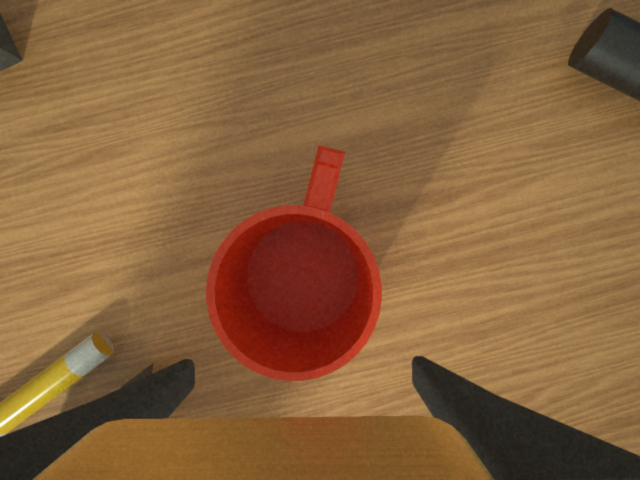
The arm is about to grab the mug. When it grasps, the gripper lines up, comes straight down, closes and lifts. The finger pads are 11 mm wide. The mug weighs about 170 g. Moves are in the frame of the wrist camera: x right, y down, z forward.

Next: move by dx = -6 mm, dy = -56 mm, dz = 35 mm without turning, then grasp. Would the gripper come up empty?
Yes.
